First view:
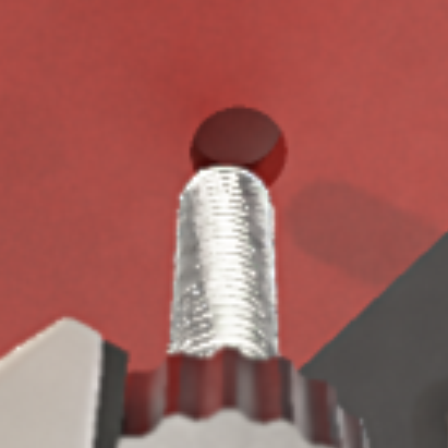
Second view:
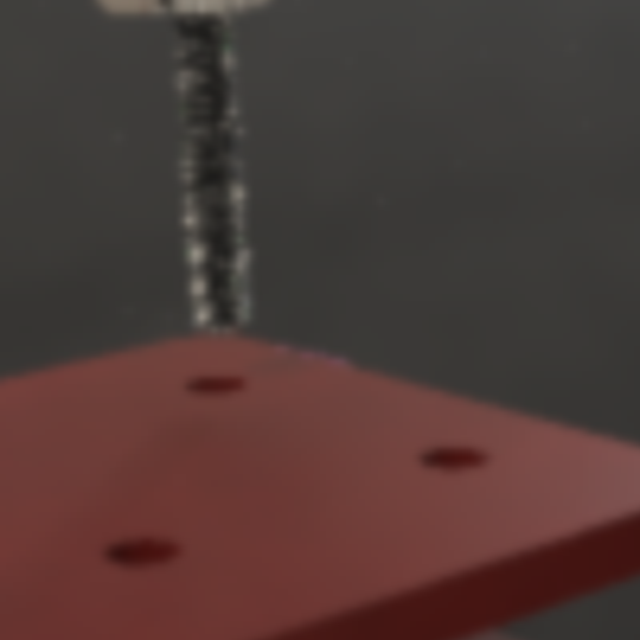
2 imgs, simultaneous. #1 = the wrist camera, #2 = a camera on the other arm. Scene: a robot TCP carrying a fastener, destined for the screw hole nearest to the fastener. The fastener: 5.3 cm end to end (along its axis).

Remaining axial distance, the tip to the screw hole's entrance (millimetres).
9.1 mm
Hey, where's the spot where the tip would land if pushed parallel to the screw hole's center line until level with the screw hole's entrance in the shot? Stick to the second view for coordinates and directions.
[224, 387]
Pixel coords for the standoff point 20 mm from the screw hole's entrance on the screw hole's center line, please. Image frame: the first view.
[247, 245]
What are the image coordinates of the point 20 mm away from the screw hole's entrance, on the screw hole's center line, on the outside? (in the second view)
[210, 244]
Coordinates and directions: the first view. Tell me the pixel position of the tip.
[225, 207]
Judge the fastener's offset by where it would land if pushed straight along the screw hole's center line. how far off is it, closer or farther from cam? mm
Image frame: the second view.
closer, 1.6 mm
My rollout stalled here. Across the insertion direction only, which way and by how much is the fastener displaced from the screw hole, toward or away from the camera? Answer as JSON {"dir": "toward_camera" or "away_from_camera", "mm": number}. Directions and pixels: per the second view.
{"dir": "toward_camera", "mm": 1.6}
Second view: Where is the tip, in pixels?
[221, 323]
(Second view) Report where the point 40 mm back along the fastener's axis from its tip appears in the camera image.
[204, 38]
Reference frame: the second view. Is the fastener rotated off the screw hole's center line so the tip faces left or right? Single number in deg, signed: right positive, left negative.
1
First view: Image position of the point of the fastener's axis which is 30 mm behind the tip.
[223, 374]
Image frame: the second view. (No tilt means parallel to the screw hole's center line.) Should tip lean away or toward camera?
toward
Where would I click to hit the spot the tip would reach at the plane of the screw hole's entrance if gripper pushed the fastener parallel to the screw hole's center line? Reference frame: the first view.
[222, 166]
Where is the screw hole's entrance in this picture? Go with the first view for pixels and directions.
[238, 152]
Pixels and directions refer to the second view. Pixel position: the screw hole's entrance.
[216, 385]
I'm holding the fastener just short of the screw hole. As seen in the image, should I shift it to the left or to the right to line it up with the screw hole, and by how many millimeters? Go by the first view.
To the right, 1.5 mm
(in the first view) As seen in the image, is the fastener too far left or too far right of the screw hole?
Too far left
